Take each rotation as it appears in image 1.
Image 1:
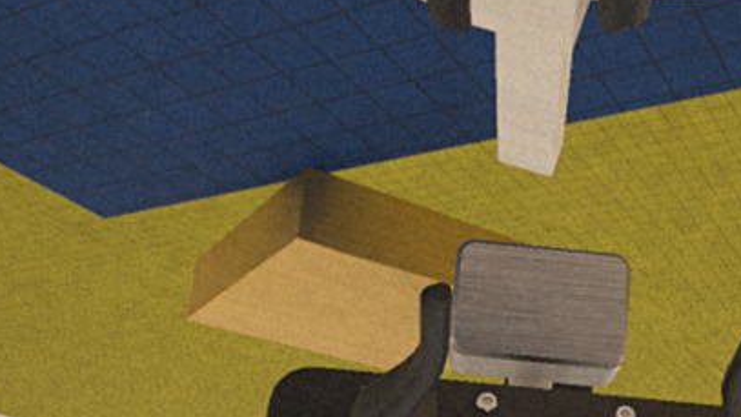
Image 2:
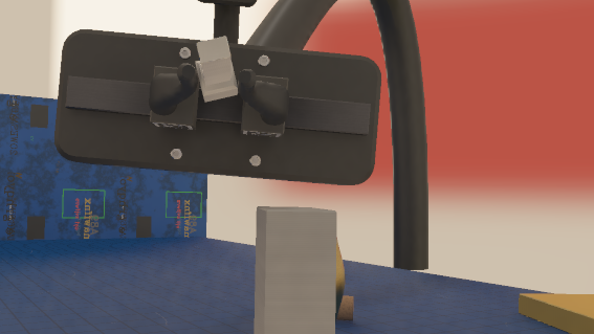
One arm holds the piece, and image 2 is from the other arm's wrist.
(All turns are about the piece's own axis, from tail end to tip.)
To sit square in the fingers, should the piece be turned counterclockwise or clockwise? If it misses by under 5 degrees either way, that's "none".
counterclockwise
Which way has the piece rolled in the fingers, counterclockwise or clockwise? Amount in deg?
clockwise, 18 degrees
